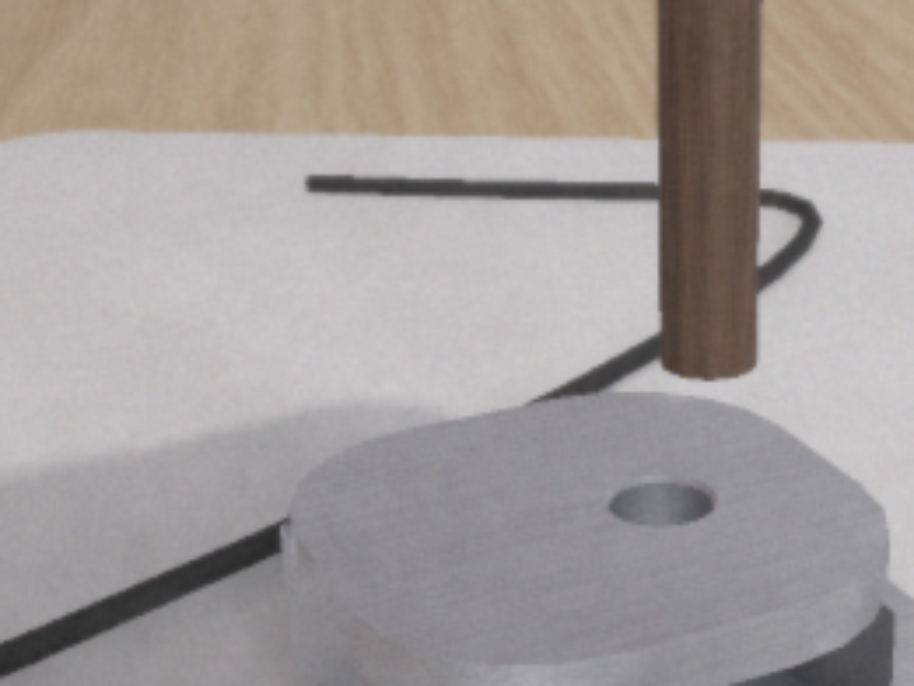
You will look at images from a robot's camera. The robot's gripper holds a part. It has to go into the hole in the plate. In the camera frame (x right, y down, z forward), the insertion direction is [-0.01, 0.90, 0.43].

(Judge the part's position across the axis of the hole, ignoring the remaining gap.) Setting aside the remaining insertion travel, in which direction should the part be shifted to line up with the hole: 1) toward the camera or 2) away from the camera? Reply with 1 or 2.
2
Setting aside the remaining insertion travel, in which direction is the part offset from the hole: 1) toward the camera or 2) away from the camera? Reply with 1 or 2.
1
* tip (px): (708, 361)
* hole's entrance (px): (660, 499)
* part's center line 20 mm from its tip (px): (708, 147)
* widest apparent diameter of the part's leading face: 97 px
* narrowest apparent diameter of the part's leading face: 37 px
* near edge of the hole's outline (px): (660, 523)
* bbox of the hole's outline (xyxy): [609, 477, 712, 523]
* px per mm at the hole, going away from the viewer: 4.6
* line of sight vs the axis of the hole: 63°
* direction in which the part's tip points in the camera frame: [-0.01, 0.90, 0.43]
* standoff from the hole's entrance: 16 mm
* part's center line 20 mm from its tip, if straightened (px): (708, 147)
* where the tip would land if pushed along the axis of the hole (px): (708, 516)
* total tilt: 0°
